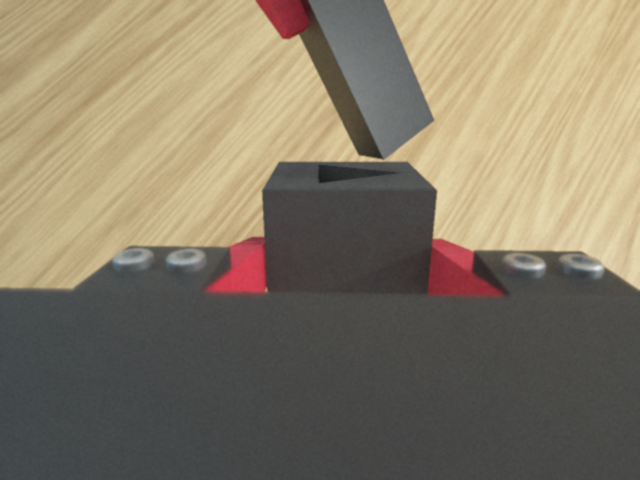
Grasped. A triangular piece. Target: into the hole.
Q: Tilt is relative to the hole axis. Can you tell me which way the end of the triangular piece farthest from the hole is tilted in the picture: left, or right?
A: Left
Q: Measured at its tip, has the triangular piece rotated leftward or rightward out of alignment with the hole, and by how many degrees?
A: Rightward, 27°
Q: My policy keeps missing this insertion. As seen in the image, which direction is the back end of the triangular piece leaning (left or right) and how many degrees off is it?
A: Left, 27 degrees
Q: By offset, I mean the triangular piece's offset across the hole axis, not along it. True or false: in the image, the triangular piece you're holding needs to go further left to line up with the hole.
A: True
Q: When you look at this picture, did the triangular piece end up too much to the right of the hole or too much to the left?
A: right
